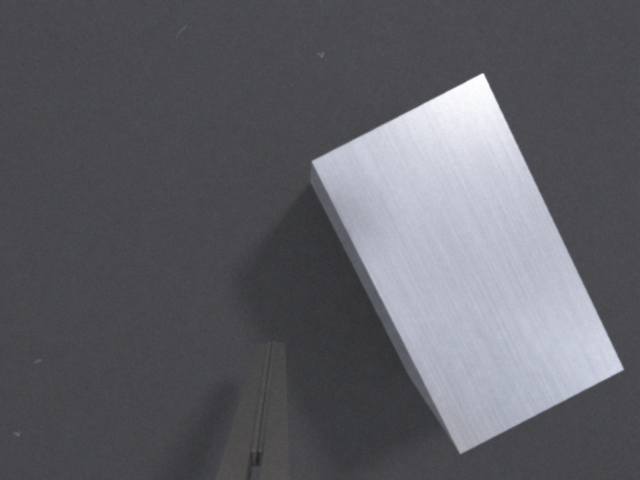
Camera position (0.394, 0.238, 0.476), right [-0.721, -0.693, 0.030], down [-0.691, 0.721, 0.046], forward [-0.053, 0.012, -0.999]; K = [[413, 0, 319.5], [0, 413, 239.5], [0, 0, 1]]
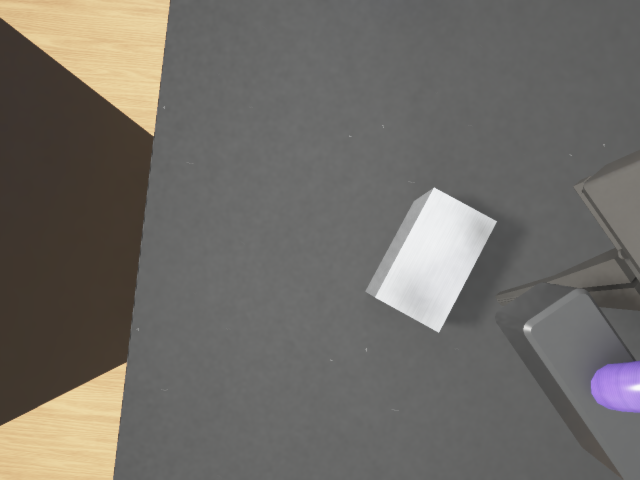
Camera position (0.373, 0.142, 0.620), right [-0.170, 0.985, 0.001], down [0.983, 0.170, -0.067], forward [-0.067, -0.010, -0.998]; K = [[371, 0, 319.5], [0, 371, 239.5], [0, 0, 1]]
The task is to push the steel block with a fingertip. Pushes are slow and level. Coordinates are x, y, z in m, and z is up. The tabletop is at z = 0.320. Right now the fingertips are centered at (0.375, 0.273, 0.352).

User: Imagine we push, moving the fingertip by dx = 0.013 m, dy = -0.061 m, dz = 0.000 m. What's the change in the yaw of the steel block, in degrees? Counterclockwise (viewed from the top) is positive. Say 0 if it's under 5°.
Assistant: -26

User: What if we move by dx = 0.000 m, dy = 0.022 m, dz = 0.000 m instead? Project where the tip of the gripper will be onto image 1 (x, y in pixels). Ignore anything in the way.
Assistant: (221, 397)

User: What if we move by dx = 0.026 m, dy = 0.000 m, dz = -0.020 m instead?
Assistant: (223, 280)
